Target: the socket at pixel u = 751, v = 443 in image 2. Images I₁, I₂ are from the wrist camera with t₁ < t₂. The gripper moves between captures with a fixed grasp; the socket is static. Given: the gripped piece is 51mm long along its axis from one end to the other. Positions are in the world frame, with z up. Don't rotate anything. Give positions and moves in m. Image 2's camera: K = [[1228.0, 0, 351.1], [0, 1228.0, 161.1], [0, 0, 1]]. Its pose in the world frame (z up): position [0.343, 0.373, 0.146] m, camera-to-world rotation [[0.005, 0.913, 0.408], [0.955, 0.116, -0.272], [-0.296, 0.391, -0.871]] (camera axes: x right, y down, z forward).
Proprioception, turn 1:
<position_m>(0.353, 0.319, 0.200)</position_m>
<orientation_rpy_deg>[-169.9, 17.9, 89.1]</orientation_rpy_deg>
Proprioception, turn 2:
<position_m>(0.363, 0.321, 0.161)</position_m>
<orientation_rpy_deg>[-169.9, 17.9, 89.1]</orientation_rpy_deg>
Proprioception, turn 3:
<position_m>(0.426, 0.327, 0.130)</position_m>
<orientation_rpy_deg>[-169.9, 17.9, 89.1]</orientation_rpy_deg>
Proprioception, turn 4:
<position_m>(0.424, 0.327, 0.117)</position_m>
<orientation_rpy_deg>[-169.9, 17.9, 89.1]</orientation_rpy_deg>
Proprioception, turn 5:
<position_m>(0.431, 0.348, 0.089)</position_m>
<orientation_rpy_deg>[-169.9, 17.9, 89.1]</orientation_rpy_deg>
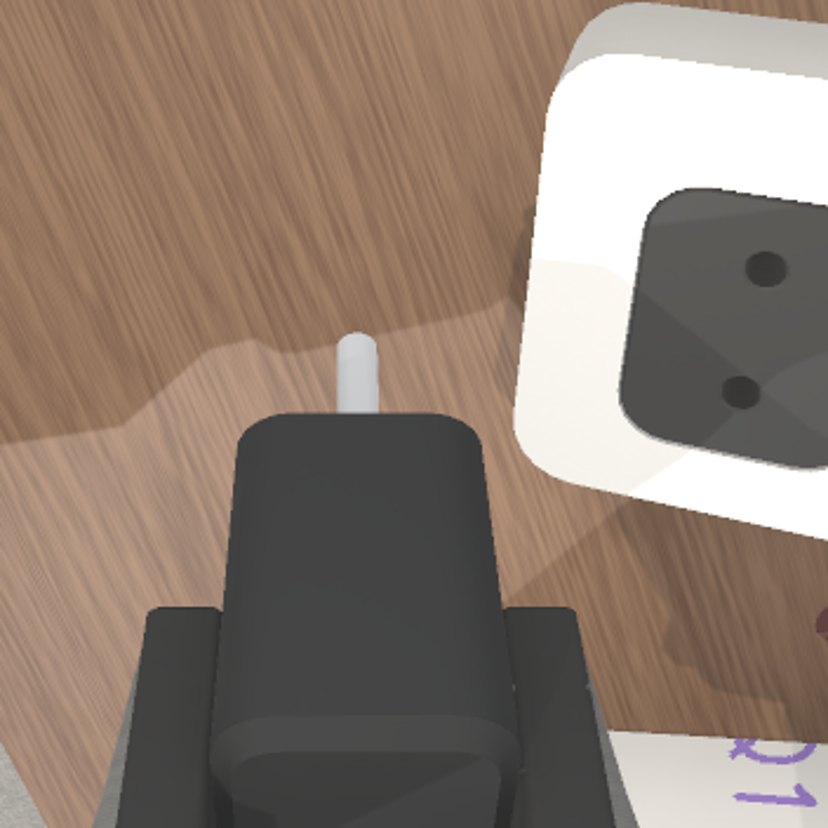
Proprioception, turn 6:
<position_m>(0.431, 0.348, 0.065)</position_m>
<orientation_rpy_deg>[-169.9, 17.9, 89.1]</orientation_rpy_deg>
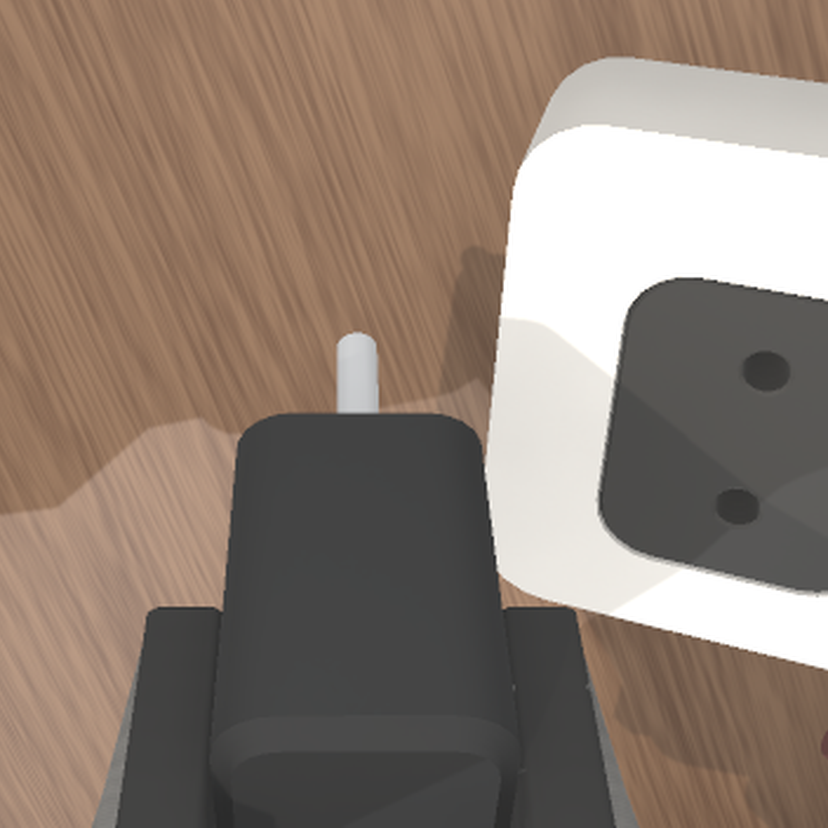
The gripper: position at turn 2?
(0.363, 0.321, 0.161)
